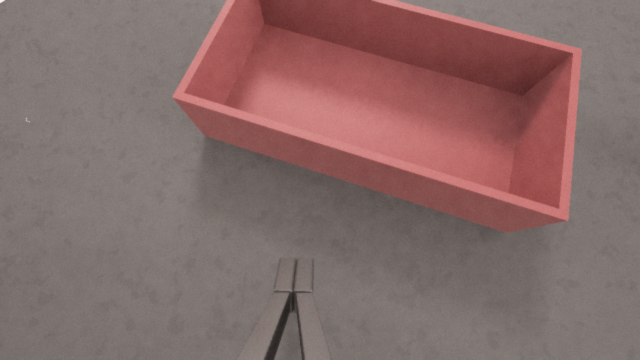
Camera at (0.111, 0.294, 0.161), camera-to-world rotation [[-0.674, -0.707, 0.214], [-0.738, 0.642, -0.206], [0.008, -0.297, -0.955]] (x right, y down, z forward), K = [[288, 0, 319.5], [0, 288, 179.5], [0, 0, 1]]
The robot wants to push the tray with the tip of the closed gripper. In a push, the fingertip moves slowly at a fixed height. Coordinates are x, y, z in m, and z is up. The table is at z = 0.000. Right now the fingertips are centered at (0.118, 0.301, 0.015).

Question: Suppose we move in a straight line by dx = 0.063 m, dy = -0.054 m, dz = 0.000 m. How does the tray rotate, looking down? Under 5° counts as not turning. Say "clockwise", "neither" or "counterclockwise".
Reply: clockwise

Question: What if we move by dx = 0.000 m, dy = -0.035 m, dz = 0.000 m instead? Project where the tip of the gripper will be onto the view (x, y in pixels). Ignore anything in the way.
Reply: (348, 220)

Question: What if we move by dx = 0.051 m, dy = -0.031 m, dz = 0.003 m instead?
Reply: (277, 154)

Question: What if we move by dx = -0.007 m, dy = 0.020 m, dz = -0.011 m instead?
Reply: (277, 306)
